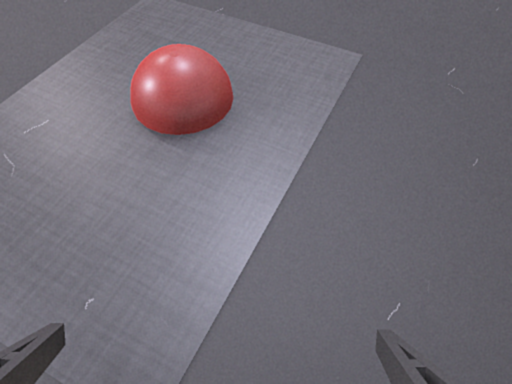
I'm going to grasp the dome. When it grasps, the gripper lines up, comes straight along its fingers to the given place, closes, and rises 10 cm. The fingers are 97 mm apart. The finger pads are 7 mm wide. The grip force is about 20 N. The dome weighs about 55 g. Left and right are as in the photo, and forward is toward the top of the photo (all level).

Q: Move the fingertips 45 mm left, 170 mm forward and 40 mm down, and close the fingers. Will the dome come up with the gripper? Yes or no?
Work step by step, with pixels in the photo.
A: Open fingertips: (98, 85) and (243, 88)
Their height above the table: 13 mm
Way in: clear.
The fingers overlap it by 24 mm from their tips.
Width at the pads: 65 mm
Once gripped, the pads press on it about 25° from head-on.
Weight: about 55 g
Center of mass: (180, 82)
The pads can hold that.
Answer: Yes

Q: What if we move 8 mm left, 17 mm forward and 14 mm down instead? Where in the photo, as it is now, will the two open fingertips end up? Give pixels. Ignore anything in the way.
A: (73, 295) and (336, 300)

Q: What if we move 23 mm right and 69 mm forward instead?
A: (169, 162) and (399, 167)

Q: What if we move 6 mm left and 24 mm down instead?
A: (76, 350) and (342, 355)

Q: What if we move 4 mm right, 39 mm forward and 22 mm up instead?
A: (86, 189) and (385, 195)

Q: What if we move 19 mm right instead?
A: (126, 334) and (436, 340)

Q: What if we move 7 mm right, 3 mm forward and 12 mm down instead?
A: (103, 332) and (385, 337)

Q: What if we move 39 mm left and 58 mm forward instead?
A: (11, 184) and (253, 189)
